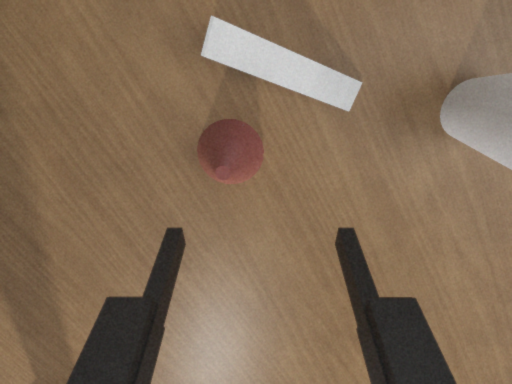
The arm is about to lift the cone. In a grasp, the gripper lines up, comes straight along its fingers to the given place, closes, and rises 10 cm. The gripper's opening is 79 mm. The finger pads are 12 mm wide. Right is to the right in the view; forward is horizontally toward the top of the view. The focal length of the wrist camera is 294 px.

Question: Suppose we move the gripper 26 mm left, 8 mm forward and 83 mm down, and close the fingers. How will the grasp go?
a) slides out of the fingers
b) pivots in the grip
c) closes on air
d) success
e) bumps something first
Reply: d

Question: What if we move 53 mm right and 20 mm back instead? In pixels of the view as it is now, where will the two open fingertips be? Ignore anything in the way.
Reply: (284, 268) and (430, 268)

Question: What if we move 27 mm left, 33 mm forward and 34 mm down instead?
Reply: (147, 157) and (281, 156)
